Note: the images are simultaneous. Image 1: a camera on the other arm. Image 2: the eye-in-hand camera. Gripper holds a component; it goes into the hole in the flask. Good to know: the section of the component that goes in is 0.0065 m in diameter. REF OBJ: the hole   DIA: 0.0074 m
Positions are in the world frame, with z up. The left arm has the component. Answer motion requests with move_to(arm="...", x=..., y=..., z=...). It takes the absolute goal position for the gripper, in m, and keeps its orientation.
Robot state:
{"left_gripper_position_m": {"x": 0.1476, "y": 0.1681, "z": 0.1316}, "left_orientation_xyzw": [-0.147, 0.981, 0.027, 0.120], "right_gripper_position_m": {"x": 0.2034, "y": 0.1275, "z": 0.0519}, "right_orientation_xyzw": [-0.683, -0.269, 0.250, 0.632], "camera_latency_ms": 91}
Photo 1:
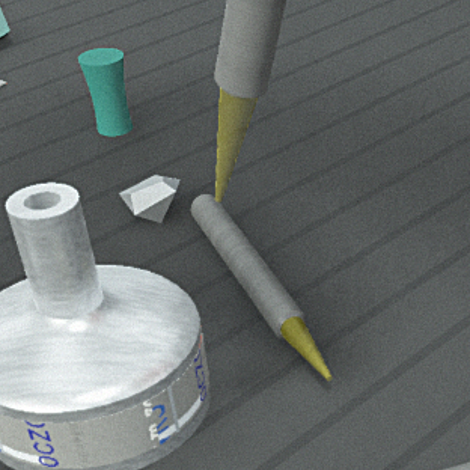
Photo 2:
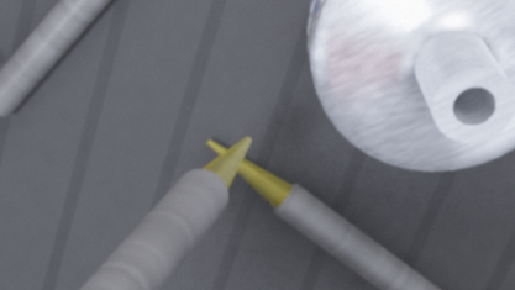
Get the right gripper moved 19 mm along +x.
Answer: move_to(arm="right", x=0.2224, y=0.1275, z=0.0519)
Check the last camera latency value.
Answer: 91 ms
